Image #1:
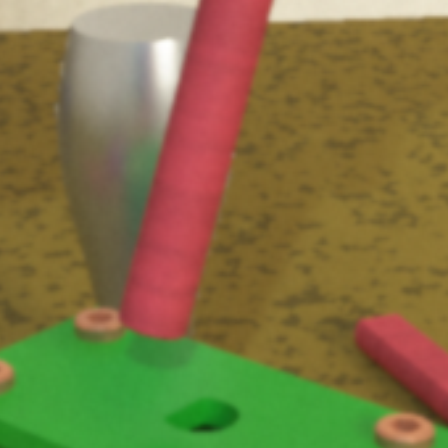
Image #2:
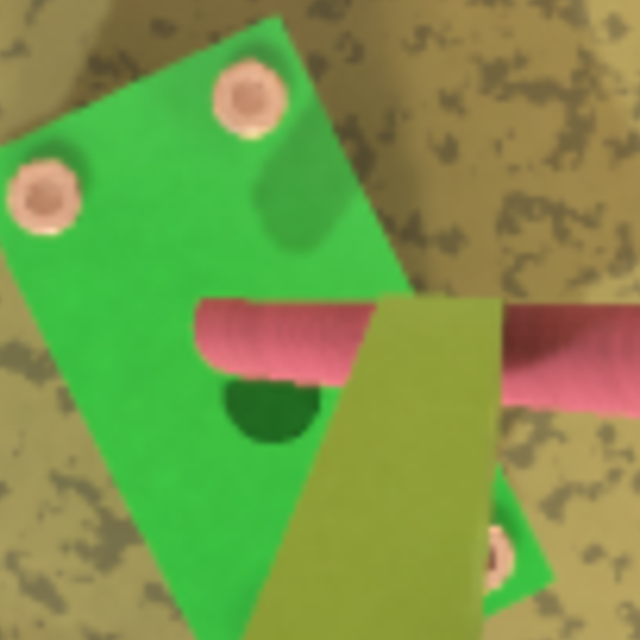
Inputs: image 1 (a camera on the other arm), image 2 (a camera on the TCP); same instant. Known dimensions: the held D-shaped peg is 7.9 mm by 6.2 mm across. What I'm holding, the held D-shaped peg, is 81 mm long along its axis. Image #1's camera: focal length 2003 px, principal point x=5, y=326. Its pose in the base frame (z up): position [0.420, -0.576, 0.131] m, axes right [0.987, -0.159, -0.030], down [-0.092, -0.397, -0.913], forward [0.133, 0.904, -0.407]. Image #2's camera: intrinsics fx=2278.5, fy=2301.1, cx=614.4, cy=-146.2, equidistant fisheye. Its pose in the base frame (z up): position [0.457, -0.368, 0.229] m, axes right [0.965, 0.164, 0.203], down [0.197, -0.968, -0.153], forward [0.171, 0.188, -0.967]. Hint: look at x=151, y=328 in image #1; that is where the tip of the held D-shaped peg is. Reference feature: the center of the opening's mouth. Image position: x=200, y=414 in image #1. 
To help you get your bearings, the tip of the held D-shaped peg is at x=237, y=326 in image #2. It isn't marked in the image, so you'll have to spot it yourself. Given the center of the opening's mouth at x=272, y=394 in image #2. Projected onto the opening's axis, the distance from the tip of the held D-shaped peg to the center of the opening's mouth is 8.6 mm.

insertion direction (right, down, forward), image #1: [0.03, 0.91, 0.41]
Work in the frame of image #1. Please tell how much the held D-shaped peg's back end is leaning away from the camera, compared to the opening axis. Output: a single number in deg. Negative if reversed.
8.3
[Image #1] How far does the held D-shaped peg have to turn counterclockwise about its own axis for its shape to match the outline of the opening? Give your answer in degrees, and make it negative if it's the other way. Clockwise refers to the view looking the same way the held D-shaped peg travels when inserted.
28.1
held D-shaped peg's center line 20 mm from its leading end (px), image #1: x=195, y=157
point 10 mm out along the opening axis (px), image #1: x=201, y=333
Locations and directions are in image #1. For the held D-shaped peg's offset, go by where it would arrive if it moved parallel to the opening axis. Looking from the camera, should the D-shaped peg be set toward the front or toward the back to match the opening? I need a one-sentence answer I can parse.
It should be set toward the front.
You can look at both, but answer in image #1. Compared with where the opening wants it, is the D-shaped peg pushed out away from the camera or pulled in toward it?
Pushed out
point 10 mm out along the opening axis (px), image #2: x=278, y=403
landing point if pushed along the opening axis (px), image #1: x=151, y=397
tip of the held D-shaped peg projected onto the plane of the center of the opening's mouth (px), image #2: x=233, y=321
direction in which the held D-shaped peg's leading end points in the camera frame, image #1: [-0.22, 0.93, 0.28]
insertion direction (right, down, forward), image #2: [-0.20, 0.15, 0.97]
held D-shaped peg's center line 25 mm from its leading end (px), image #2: x=344, y=332
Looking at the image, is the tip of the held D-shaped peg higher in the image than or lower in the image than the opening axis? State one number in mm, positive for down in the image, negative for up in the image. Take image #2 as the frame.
-6
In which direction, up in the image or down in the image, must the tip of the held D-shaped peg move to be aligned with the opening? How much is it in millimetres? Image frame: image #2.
6 mm down
